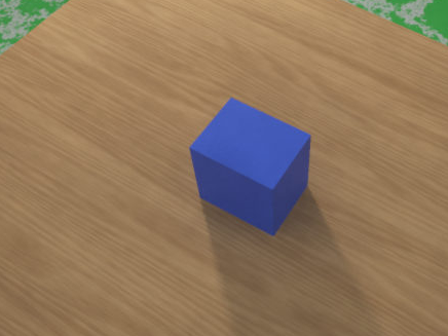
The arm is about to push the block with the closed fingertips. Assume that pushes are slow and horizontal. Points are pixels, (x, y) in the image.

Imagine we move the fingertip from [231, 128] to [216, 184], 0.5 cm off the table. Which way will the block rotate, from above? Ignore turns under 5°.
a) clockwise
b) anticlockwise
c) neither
b
